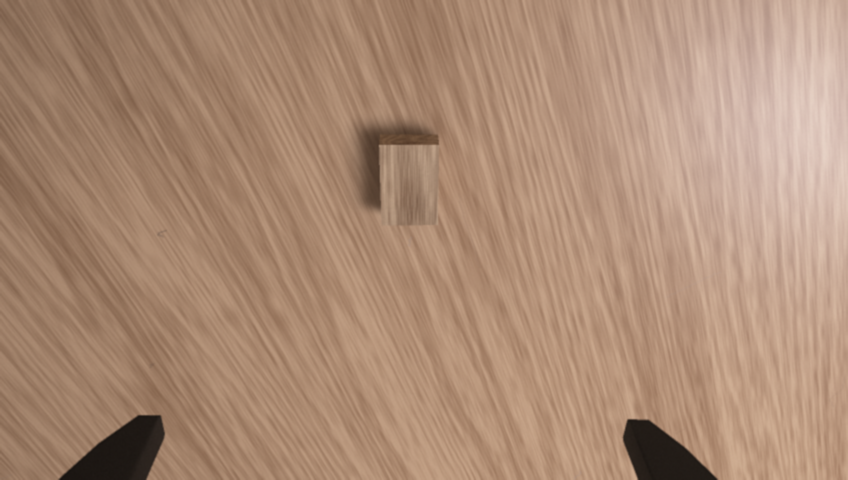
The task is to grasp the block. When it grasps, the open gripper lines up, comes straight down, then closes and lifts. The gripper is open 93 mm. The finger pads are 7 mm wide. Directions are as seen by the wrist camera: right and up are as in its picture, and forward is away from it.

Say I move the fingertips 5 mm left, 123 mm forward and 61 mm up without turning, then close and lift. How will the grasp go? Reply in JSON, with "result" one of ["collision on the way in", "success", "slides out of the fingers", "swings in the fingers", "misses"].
{"result": "success"}

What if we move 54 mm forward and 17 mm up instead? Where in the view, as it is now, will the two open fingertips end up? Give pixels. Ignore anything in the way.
(239, 310) and (567, 314)
